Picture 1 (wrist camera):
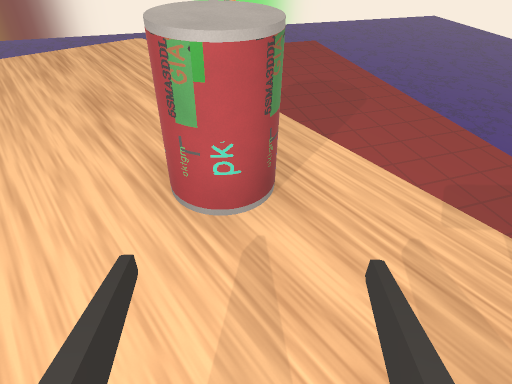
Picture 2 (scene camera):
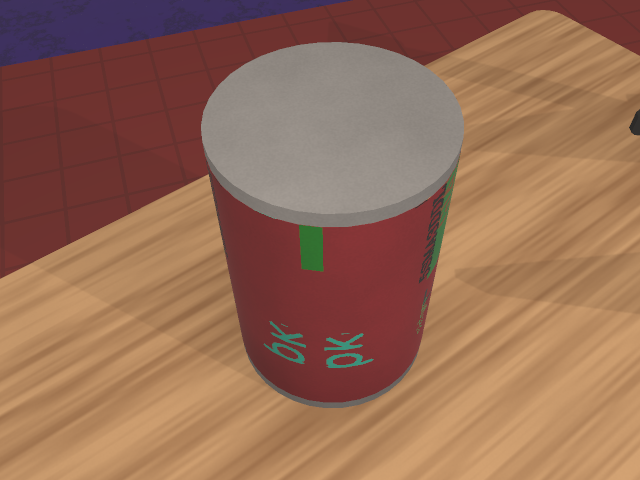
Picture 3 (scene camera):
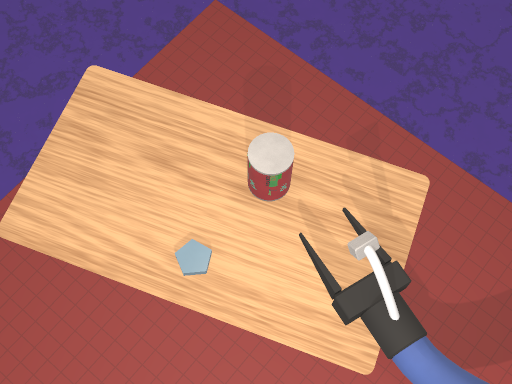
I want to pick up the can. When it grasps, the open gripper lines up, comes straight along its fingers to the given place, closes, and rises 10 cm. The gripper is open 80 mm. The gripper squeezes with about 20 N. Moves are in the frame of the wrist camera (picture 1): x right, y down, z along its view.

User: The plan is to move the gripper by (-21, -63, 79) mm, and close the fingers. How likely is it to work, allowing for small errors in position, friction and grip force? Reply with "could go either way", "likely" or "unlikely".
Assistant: unlikely
